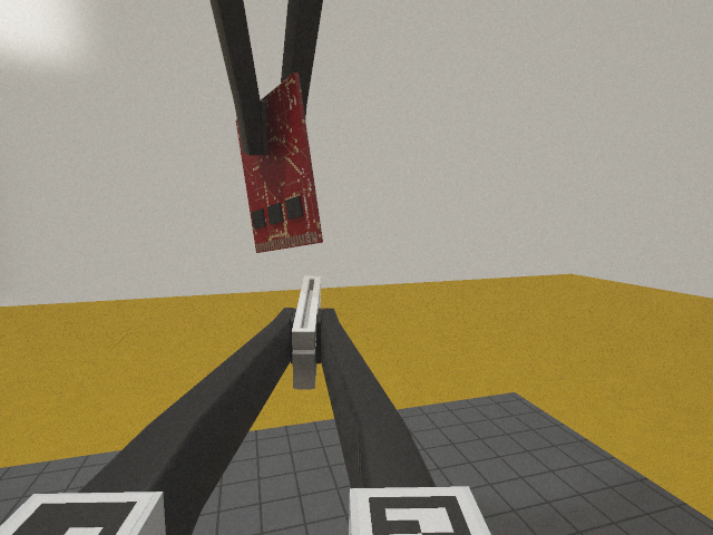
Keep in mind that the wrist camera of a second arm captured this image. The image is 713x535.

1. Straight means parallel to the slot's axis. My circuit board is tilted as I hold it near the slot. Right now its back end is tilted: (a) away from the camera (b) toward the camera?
a
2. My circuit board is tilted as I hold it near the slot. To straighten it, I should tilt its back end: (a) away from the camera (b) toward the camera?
b
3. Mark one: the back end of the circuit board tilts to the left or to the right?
left
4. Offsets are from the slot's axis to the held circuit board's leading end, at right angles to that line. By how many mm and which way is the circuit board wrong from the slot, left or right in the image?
8.4 mm left
